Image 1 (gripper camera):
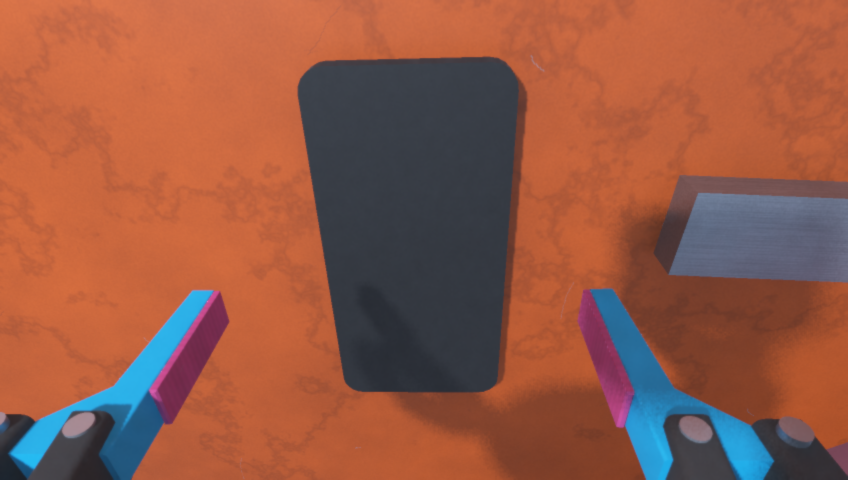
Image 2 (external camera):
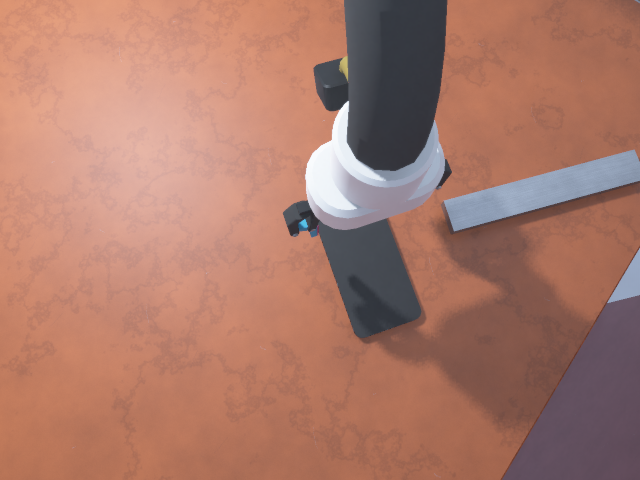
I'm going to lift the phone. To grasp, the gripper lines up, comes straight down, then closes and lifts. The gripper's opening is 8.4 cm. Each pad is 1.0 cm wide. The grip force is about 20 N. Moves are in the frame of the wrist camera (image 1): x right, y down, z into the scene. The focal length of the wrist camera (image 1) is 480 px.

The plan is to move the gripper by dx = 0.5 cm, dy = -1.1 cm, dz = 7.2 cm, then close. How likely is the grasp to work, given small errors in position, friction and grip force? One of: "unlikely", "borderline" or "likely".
likely

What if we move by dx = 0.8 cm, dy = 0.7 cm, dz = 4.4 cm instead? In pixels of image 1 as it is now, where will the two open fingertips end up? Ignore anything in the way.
(305, 308) and (561, 307)

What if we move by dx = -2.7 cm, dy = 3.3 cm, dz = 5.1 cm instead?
(210, 382) and (452, 382)

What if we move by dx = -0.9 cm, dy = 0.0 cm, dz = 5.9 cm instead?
(269, 283) and (501, 282)

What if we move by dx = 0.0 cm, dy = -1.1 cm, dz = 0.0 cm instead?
(225, 259) and (579, 257)
